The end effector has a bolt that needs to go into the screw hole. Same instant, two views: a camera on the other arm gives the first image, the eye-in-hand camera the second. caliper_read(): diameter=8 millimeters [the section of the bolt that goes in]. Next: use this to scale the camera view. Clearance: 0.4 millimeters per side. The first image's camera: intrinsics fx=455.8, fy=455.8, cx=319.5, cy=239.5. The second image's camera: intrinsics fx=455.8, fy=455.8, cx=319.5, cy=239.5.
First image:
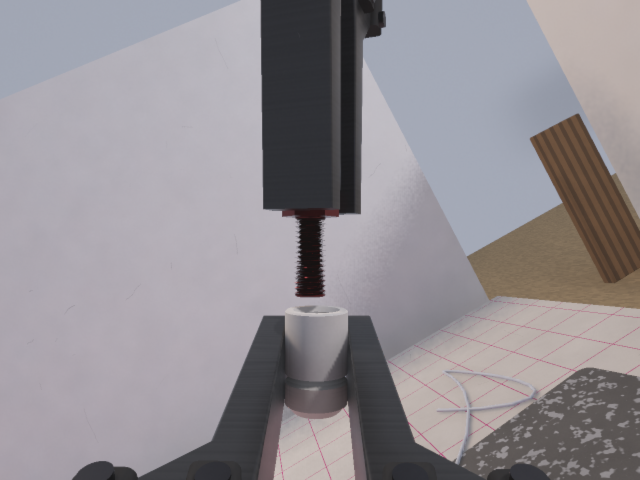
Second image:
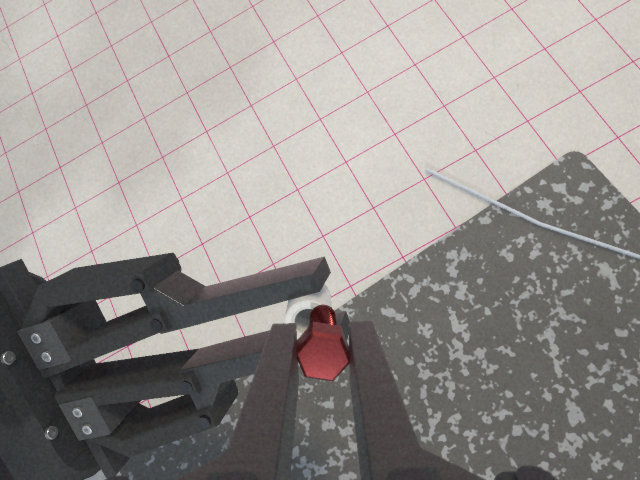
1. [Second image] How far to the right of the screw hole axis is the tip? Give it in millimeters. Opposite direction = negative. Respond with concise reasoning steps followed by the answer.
Tip at x=322, y=316, screw hole at x=308, y=323
Gap along the axis ≈ 2.6 mm
Pushed straight in, it lands at x=322, y=313
Its miss has a component of 14.1 px to the right
Scale that way ≈ 3.25 px/mm
Offset = 14.1 / 3.25 = 4.3 mm
=> 4.3
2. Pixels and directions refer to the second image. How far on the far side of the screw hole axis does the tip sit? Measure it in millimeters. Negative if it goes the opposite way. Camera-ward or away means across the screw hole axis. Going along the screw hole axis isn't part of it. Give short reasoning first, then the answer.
The second image: tip at x=322, y=316, screw hole at x=308, y=323
The first image: tip at x=310, y=295, screw hole at x=316, y=309
Let g be the gap along the axis, d the offset away from the second image's camera, and s the offset to the right in the second image
s ≈ 4.3 mm
In the second image it looks -2.4 mm out along the axis: 0.4 g + 0.92 d - 0.04 s = -2.4
In the first image it looks 3.4 mm out along the axis: 0.99 g - 0.06 d + 0.14 s = 3.4
Solving: g = 2.6 mm, d = -3.6 mm
=> -3.6
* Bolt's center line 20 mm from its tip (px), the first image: x=310, y=216
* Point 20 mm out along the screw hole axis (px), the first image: x=316, y=225
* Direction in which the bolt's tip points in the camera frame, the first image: [0.00, 1.00, 0.00]
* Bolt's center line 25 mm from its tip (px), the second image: x=323, y=355
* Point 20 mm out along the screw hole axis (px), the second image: x=306, y=353
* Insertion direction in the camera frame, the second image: [0.00, -0.22, 0.97]
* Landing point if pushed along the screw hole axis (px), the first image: x=310, y=306
